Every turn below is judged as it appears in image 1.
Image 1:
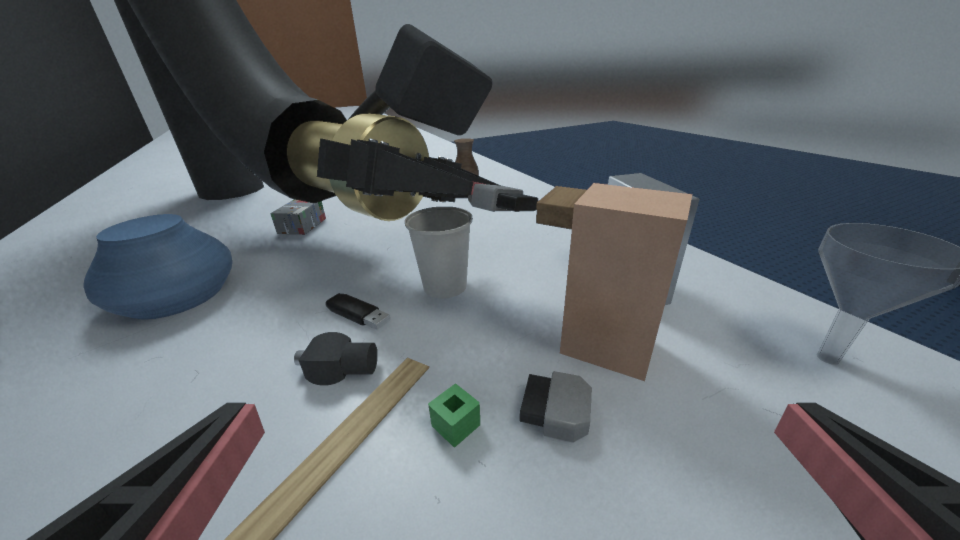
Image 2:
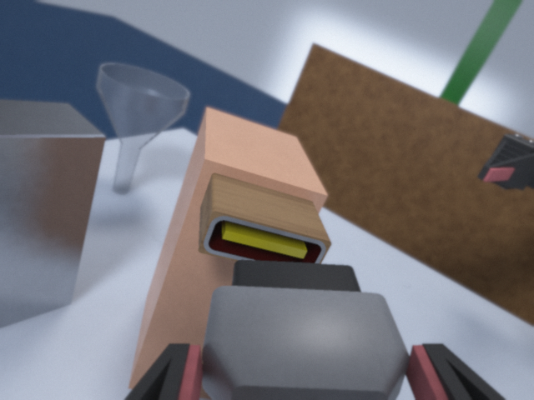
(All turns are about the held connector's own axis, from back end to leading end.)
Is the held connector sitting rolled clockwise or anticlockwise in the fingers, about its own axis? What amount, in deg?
3° anticlockwise
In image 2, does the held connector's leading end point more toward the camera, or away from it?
away
